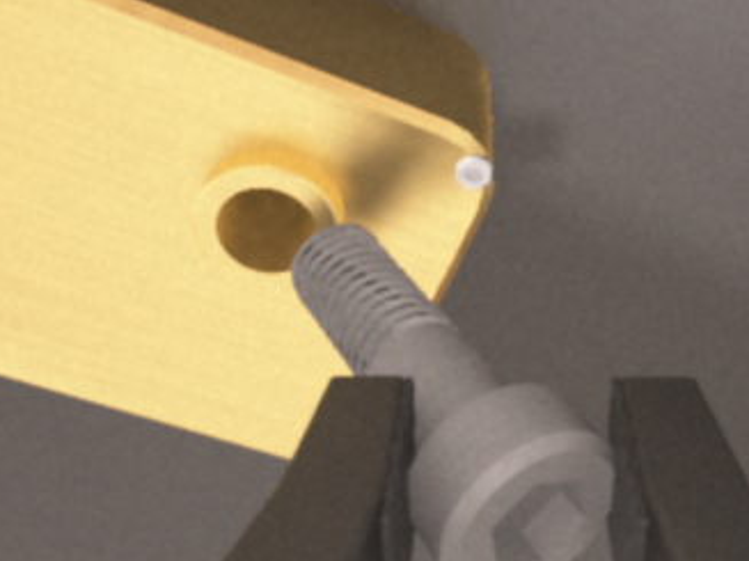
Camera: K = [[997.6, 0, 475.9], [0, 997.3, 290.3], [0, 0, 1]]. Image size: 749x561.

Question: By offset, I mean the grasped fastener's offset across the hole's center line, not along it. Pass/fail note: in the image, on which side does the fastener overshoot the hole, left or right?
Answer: Right

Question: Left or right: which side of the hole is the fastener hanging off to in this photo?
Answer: right

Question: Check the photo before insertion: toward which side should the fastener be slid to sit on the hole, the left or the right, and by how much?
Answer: The left, 11.8 mm

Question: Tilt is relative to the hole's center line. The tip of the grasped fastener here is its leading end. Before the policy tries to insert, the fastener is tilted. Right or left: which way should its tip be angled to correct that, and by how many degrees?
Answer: Right, 27 degrees

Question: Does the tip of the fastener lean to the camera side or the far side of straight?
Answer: It leans to the far side, by 10°.

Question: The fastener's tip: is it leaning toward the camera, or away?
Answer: away

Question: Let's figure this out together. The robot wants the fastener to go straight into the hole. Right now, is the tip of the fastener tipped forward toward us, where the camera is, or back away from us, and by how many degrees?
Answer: Back away from us, 10 degrees.
